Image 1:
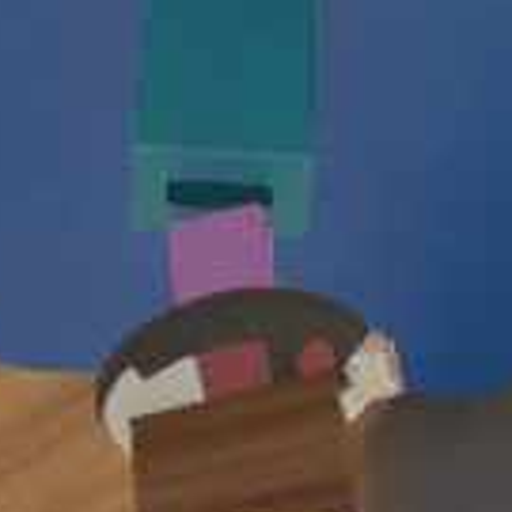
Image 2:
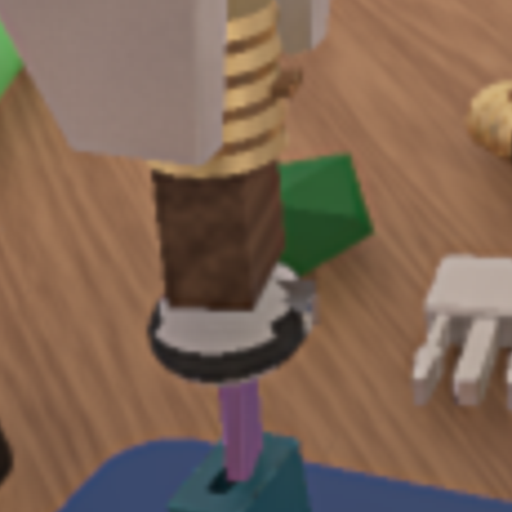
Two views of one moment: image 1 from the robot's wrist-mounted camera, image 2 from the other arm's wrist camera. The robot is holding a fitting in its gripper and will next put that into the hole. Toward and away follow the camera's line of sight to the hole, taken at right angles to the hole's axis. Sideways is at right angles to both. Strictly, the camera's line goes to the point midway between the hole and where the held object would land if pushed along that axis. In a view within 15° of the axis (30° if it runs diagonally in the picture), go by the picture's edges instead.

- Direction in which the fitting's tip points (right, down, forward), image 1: [-0.10, -0.81, 0.57]
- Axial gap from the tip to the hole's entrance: 1.7 mm
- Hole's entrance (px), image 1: [219, 195]

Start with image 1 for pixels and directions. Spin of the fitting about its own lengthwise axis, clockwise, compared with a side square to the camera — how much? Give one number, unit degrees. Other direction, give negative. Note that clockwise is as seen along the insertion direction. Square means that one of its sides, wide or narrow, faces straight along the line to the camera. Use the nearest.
-9
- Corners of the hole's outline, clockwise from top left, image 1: [166, 178], [274, 185], [272, 212], [166, 206]
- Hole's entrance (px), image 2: [234, 469]
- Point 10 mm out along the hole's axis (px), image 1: [215, 271]
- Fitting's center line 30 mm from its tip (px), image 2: [225, 242]
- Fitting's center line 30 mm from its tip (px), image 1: [249, 472]

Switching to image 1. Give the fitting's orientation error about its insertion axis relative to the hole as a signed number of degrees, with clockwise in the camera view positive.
-17°

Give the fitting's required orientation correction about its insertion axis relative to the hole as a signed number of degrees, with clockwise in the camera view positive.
17°
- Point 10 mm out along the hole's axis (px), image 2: [222, 405]
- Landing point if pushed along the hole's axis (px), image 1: [218, 211]
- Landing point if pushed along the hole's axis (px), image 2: [247, 472]
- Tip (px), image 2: [245, 461]

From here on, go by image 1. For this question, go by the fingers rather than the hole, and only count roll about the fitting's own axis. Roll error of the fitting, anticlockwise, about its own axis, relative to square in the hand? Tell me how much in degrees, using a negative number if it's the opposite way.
14
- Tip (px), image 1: [217, 223]

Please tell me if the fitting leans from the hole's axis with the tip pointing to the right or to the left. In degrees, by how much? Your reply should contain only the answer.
Left, 7°

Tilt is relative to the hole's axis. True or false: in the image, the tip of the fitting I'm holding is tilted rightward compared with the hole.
False

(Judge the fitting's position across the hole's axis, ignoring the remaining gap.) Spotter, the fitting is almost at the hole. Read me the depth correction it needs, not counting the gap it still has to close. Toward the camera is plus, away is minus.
+1.8 mm

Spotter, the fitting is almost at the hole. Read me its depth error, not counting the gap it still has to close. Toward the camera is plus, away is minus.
-1.8 mm
